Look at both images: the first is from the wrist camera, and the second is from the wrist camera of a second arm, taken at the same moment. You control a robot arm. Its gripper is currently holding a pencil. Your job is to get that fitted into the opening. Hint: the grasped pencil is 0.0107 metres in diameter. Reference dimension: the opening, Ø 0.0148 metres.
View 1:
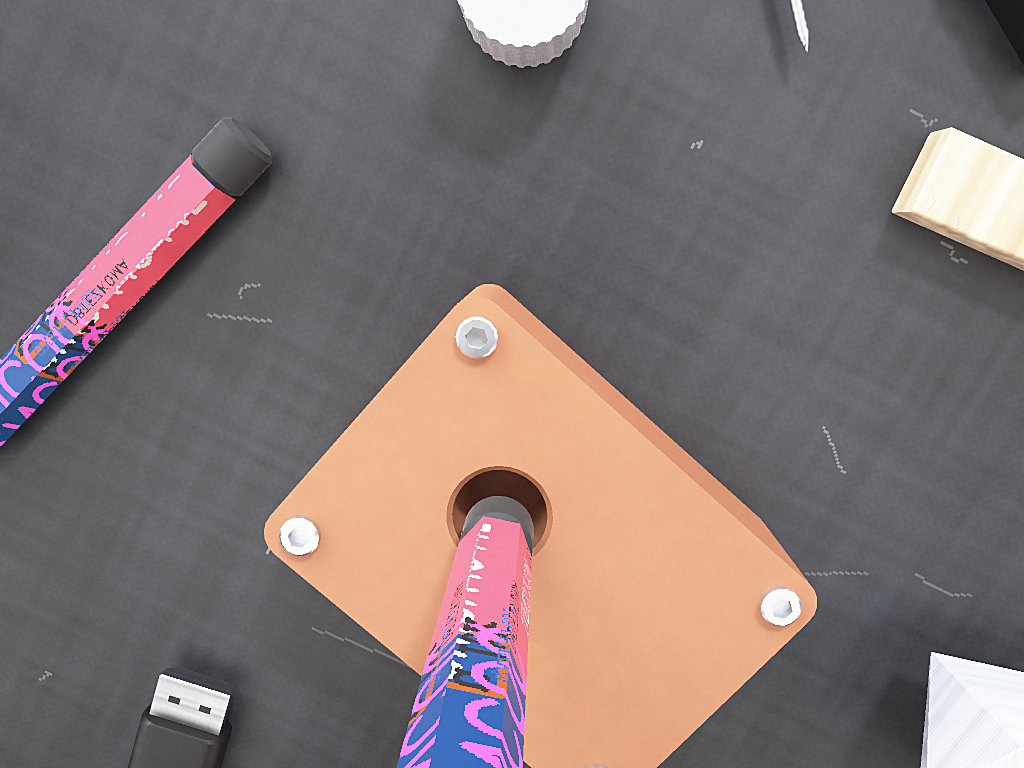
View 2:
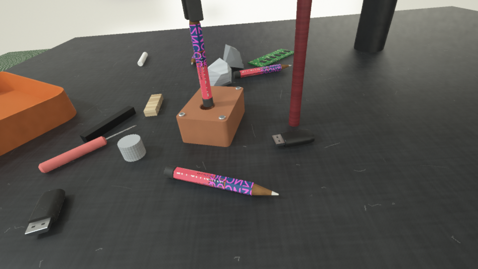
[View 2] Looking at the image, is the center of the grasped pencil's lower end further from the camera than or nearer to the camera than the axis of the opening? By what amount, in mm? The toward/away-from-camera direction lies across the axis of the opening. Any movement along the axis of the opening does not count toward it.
0 mm

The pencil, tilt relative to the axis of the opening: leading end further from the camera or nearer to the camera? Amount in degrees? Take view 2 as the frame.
0 degrees

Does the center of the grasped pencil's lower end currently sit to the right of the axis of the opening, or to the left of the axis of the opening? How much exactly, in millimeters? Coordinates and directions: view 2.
1 mm right

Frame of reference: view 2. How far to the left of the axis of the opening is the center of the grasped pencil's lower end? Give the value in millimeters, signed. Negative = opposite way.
-1
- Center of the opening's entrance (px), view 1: [499, 517]
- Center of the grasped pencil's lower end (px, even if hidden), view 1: [499, 527]
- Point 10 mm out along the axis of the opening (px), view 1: [496, 540]
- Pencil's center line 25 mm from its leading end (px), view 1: [488, 594]
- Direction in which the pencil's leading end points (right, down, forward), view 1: [0.03, -0.18, 0.98]
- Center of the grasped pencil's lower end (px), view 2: [208, 105]
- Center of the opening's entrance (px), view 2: [207, 105]
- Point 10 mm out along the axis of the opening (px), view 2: [205, 97]
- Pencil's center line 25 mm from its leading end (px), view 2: [204, 82]
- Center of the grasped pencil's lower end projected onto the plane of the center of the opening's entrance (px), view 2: [208, 105]
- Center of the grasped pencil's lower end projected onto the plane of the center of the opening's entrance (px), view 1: [499, 526]
